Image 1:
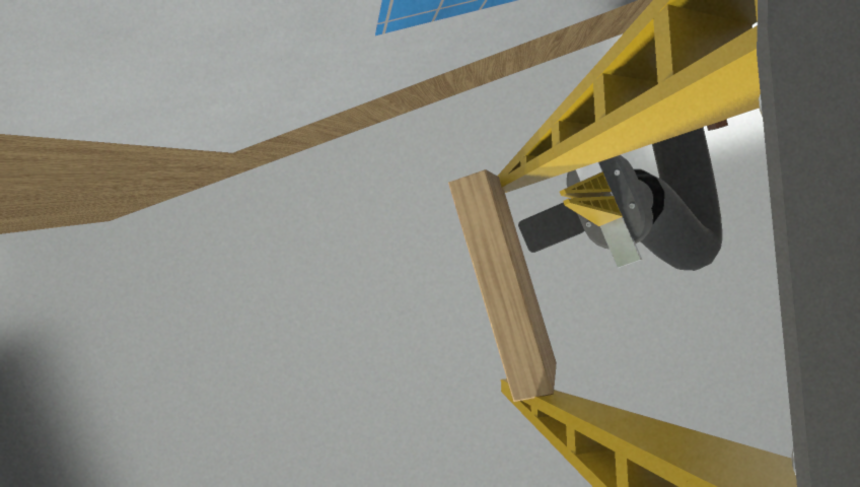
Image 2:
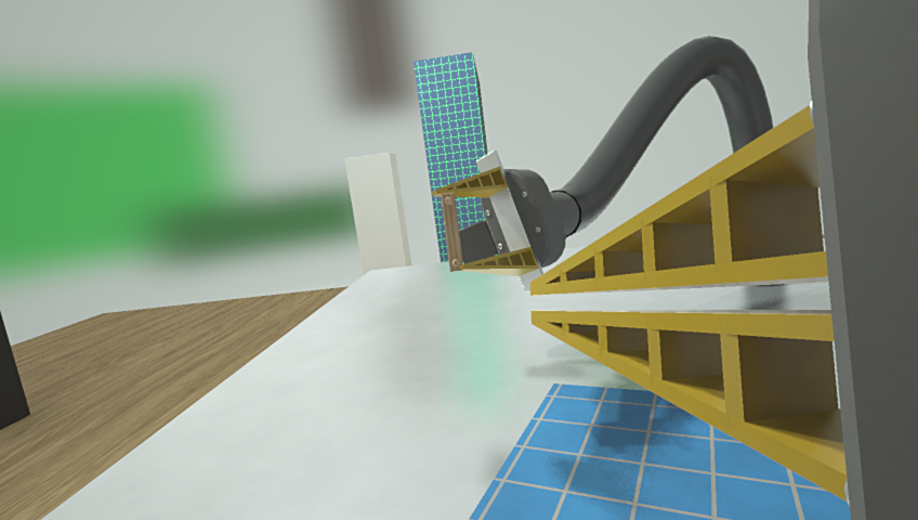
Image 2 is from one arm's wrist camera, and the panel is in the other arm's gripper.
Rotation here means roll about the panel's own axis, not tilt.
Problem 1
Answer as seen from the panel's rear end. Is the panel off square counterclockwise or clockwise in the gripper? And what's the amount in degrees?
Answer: 13 deg counterclockwise
